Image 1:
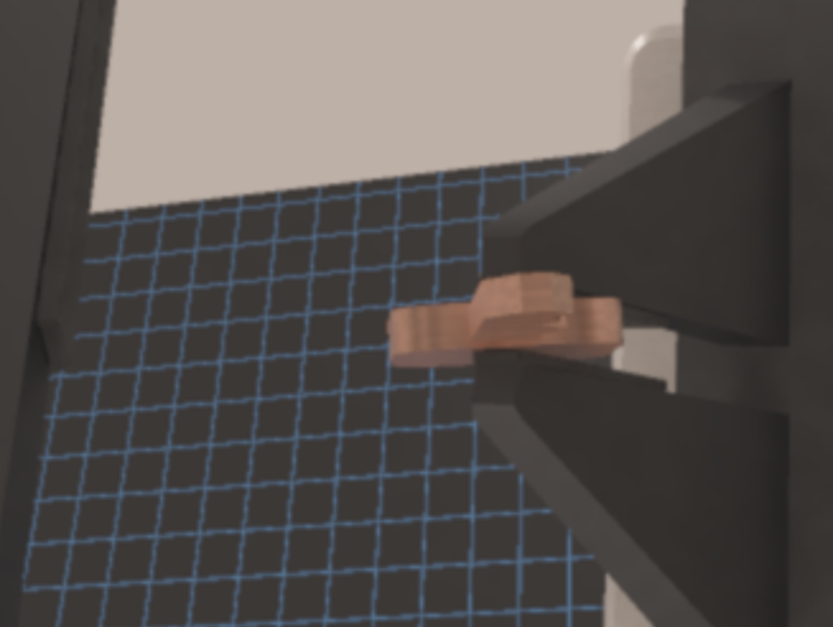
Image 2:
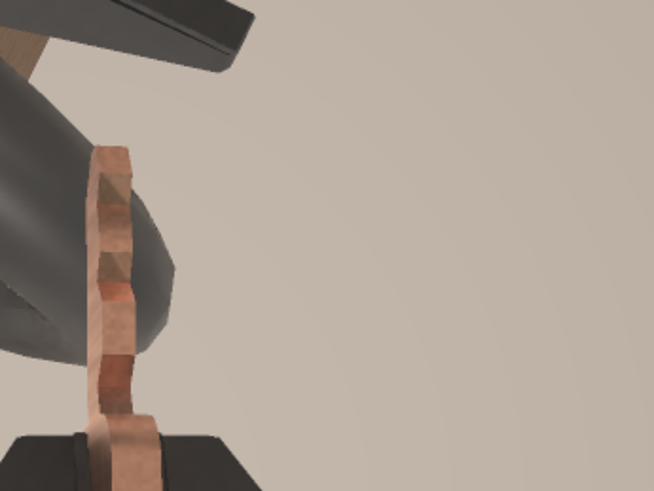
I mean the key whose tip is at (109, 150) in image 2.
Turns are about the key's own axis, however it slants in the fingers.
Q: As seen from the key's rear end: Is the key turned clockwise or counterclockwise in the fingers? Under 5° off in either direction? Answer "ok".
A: clockwise

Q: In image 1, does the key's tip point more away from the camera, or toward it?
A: toward

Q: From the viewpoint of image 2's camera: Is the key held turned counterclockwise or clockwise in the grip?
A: clockwise

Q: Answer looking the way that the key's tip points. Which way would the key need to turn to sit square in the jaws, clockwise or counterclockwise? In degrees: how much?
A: 6° counterclockwise
